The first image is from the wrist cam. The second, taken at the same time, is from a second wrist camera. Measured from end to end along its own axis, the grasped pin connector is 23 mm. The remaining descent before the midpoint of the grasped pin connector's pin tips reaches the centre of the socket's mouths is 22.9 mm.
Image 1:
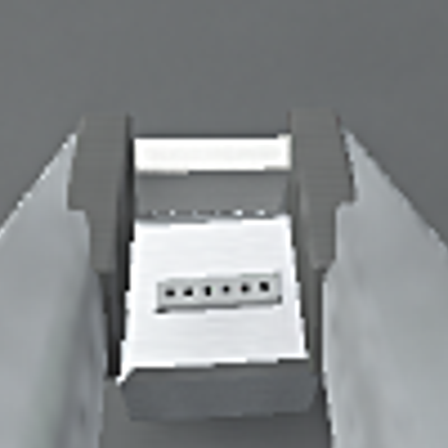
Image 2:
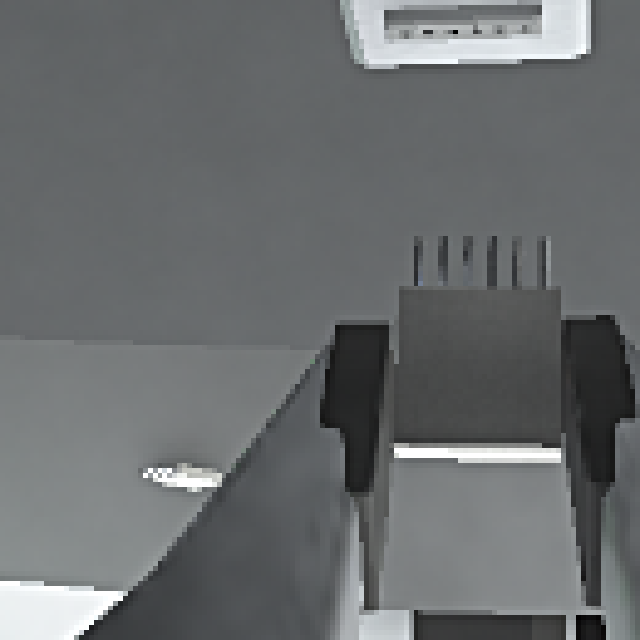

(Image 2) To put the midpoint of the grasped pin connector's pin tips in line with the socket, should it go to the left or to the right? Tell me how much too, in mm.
1.6 mm left

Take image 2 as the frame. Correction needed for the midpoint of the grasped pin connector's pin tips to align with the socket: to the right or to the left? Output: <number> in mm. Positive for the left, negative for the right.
+1.6

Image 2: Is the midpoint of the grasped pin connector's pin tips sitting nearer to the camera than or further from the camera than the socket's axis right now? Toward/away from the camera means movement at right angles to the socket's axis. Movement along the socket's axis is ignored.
further

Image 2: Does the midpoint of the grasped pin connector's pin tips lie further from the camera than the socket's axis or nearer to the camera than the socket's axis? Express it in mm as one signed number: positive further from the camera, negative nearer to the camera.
+3.3

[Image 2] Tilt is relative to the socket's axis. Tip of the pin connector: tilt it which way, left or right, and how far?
2° to the left

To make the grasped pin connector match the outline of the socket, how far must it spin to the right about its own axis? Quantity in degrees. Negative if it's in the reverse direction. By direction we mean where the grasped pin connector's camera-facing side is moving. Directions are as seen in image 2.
-3
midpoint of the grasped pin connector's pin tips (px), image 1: [205, 211]
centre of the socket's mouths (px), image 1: [217, 290]
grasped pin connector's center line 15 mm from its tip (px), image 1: [210, 176]
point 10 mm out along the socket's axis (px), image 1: [217, 268]
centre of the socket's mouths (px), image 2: [463, 32]
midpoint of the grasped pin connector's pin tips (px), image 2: [481, 239]
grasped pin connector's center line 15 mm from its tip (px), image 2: [478, 373]
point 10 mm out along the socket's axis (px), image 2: [464, 114]
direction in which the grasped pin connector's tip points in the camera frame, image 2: [0.04, -0.82, 0.56]
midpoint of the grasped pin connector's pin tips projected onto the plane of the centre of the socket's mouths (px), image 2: [478, 46]
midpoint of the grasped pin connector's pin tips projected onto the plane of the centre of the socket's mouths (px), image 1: [205, 267]

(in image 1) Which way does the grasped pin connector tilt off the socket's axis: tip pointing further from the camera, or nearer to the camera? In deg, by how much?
5° further
